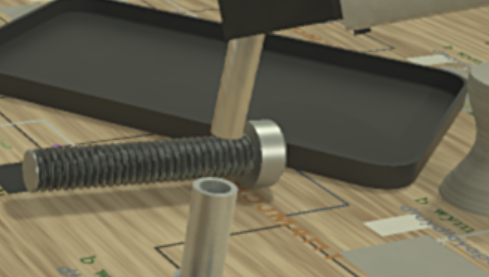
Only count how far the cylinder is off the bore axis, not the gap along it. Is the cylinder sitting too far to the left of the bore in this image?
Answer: No

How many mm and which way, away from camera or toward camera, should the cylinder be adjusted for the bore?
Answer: 3.4 mm toward the camera.

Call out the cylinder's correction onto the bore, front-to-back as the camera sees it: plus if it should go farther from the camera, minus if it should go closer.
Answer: -3.4 mm

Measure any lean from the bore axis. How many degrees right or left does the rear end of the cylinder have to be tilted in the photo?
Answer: 3° left.

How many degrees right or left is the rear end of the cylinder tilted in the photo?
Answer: 3° right.
